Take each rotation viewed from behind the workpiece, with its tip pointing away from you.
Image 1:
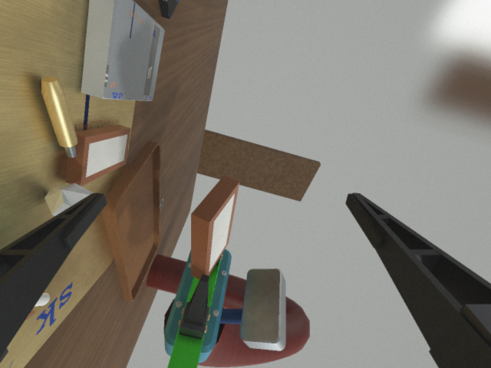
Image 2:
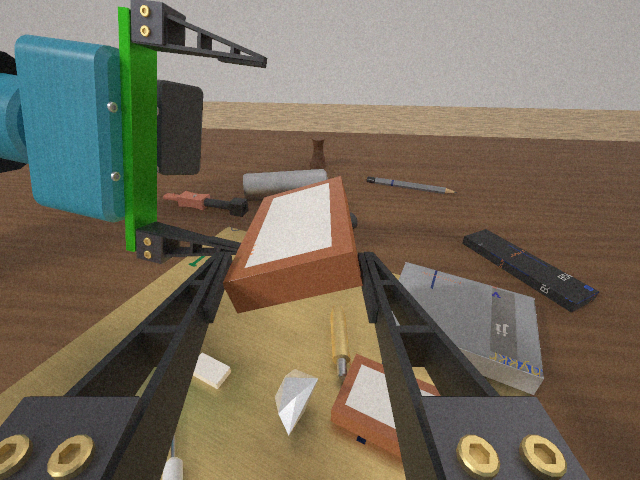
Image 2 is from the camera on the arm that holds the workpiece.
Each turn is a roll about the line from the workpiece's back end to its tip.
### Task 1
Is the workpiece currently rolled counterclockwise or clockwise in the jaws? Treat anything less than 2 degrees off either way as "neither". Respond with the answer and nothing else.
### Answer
Counterclockwise
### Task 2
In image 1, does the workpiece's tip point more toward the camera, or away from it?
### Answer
Toward
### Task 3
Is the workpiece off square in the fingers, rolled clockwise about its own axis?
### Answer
No
